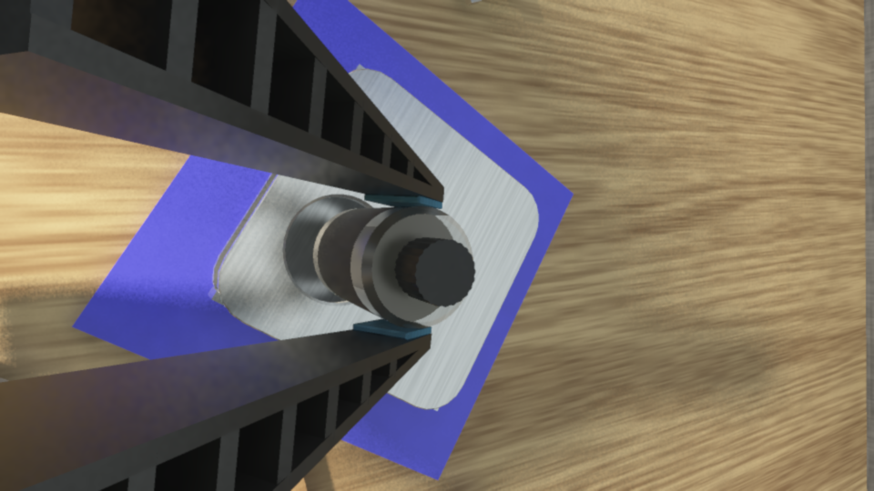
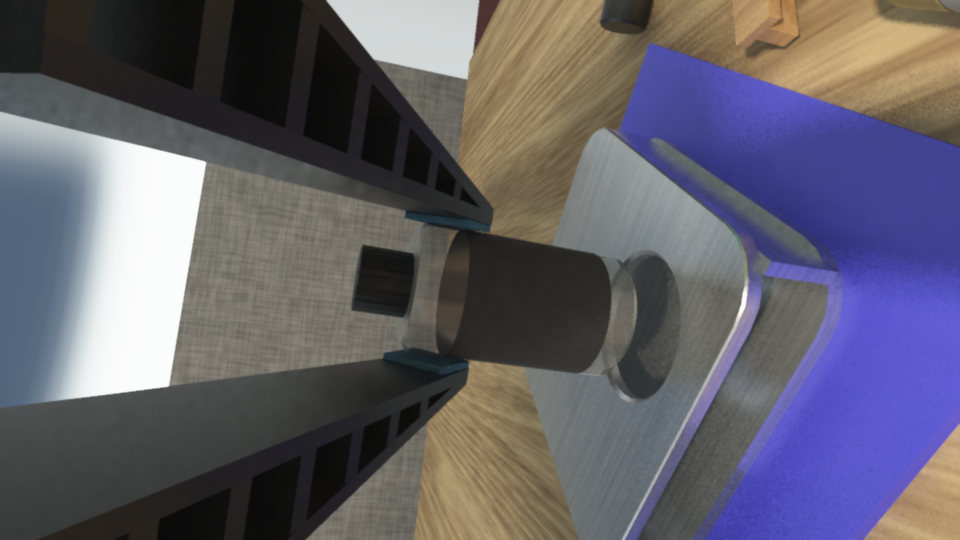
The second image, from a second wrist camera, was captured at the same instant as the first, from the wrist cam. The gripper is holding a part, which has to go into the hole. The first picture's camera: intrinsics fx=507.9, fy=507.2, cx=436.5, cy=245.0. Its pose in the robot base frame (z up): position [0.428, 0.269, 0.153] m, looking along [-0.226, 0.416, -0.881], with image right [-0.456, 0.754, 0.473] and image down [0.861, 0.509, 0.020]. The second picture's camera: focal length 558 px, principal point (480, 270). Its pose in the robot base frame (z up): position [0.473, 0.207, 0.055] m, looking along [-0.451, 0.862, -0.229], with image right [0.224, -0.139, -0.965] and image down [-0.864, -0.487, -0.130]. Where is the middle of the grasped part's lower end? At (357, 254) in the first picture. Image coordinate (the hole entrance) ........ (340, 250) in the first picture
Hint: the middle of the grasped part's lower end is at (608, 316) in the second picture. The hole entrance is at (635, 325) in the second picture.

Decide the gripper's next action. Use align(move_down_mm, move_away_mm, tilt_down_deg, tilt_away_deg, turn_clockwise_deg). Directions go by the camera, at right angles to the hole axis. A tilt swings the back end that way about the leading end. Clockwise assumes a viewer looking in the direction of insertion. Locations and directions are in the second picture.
align(1.3, -4.3, 2, 2, 0)
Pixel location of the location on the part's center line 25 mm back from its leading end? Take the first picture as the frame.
(383, 259)
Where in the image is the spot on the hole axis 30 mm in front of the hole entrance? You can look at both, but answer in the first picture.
(371, 252)
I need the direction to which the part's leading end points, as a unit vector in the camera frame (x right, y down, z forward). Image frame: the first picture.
[-0.45, -0.05, 0.89]
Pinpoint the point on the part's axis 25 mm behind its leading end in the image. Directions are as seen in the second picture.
(519, 302)
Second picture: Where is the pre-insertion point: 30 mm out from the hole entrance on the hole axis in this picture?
(525, 312)
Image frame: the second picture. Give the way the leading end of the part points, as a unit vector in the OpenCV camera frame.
[0.95, 0.16, 0.25]
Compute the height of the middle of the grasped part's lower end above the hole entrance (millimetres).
5.6
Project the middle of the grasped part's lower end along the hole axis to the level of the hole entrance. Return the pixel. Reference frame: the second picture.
(628, 319)
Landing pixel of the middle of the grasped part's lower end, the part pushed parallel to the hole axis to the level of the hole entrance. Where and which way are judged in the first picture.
(352, 253)
